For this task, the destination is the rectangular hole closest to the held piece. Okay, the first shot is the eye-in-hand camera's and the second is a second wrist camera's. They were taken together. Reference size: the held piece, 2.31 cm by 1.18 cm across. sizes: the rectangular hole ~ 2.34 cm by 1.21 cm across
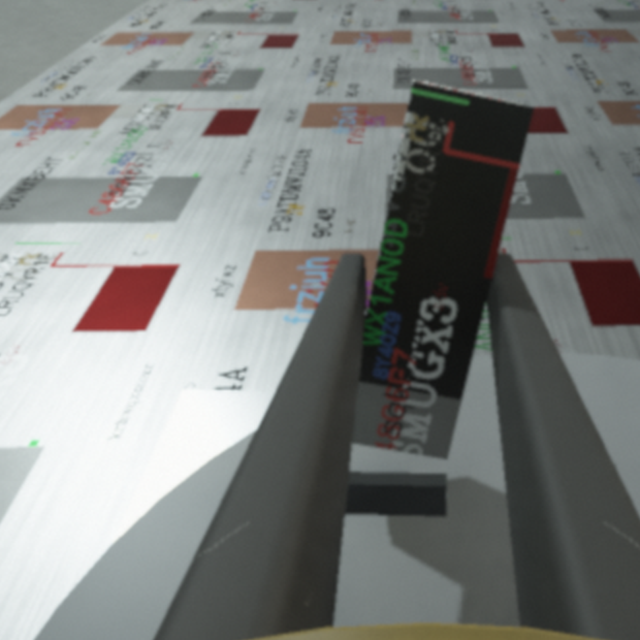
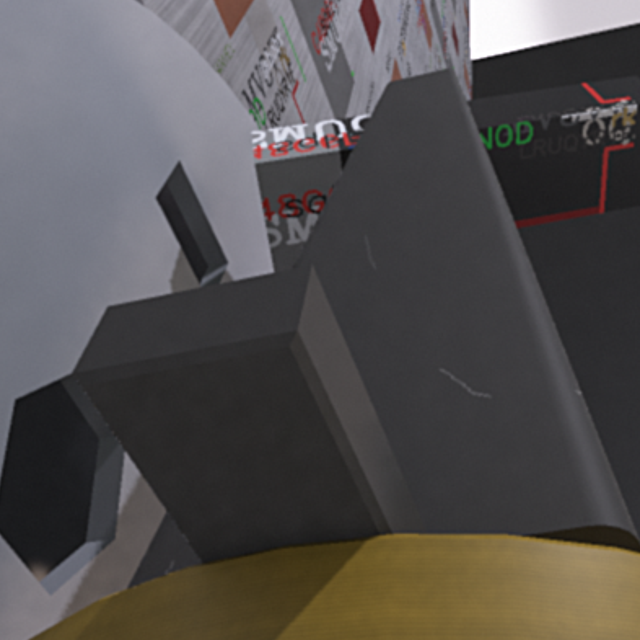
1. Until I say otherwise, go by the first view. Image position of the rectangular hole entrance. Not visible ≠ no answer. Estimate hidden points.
x=394, y=493
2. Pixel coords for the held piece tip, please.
x=395, y=436
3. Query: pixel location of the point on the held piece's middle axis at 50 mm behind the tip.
x=443, y=221
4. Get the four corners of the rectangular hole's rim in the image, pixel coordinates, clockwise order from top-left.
x=345, y=471, x=446, y=473, x=446, y=516, x=338, y=514
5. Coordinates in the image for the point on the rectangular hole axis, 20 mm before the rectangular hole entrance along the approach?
x=391, y=428
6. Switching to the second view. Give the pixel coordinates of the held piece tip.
x=263, y=202
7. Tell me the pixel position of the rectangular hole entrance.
x=194, y=232
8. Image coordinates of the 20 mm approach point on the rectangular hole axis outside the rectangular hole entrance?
x=300, y=212
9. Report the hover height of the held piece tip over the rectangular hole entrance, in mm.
11.4 mm
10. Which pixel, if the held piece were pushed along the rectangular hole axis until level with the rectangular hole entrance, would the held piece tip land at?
x=205, y=213
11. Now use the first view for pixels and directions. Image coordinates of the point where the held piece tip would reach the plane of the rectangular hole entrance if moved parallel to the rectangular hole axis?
x=396, y=472
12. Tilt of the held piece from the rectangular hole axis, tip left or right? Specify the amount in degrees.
left, 13°
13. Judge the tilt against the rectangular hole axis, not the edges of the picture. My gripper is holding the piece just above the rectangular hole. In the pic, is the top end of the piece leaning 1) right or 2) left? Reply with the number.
1
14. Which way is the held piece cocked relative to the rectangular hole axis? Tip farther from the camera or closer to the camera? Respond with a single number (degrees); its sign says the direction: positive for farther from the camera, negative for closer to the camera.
-15
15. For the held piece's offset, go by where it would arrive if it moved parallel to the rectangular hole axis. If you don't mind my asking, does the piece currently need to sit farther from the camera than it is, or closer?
closer
